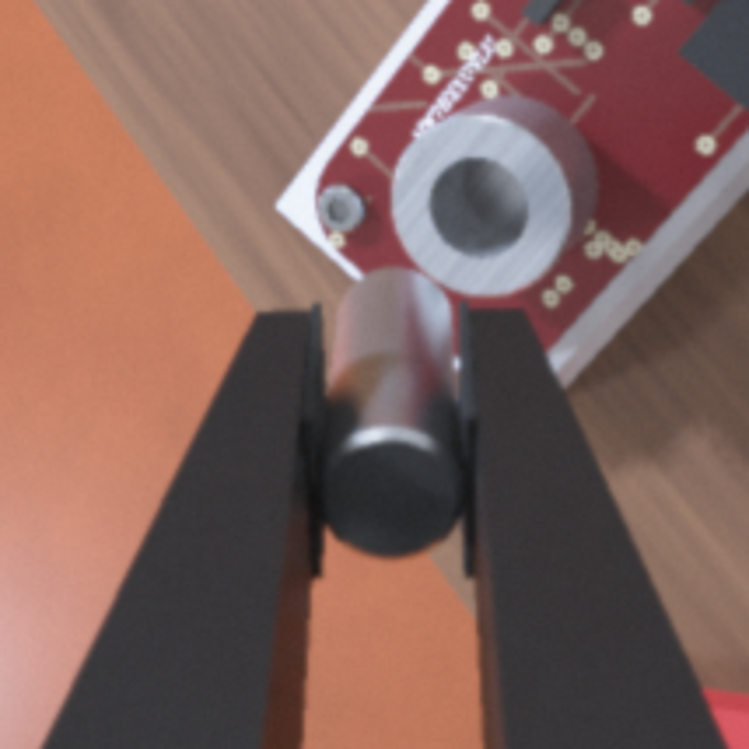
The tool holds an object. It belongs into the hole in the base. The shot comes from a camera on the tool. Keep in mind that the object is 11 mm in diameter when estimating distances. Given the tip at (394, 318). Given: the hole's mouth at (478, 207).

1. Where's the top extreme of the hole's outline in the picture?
(478, 157)

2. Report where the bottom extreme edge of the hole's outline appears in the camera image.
(477, 257)

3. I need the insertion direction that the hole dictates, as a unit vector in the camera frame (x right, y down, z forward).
[0.37, -0.20, 0.91]

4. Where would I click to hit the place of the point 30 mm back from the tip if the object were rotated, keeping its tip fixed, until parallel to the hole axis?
(262, 430)

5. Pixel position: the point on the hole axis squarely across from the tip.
(393, 272)

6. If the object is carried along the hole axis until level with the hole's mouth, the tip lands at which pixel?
(478, 248)

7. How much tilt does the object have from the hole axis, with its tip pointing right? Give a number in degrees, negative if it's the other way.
-19.8

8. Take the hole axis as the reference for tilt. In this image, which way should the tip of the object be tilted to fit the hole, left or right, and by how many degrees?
Right, 19.8 degrees

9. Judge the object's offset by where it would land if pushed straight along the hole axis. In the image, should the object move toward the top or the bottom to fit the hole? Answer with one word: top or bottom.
top

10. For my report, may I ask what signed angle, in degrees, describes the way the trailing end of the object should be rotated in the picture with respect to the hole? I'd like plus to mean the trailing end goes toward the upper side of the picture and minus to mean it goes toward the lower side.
+3.2°
